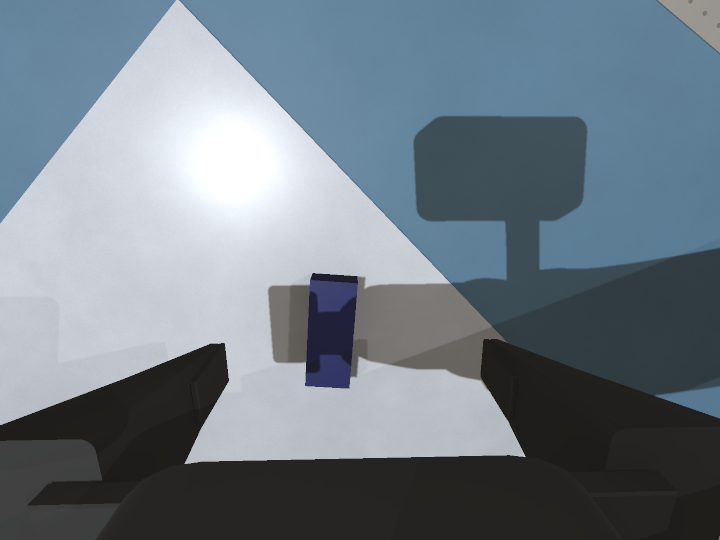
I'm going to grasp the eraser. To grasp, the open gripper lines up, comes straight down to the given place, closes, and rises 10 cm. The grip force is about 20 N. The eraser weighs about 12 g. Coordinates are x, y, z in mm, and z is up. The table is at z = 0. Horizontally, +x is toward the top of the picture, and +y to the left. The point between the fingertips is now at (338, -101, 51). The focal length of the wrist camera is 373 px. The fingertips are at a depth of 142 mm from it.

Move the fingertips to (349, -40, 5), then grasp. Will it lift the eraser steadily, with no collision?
No.

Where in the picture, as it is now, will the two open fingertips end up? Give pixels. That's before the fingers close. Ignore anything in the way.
(129, 295) and (328, 292)

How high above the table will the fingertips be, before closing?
5 mm

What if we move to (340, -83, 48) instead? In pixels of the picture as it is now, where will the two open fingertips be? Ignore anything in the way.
(180, 354) and (432, 350)

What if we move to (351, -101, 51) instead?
(224, 331) and (484, 327)

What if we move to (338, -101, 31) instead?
(242, 339) and (466, 335)

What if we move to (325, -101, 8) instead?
(257, 342) and (450, 339)

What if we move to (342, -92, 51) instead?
(200, 351) and (456, 347)

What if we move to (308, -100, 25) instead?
(247, 392) and (454, 388)
